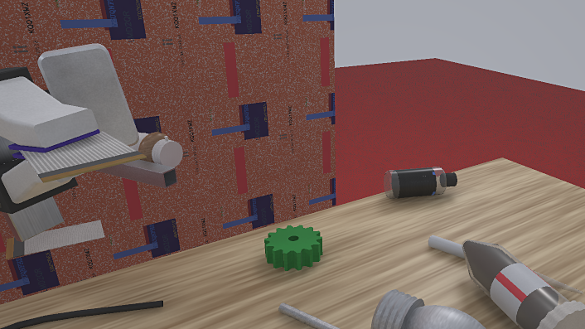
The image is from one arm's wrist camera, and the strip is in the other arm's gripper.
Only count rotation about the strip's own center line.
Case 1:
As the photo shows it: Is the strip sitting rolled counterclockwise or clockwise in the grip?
clockwise
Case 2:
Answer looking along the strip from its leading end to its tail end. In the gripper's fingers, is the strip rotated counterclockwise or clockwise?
clockwise
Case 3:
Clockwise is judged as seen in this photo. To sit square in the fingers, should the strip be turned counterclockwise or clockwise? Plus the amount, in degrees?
5° counterclockwise
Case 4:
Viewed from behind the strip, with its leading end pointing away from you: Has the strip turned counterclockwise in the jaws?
yes
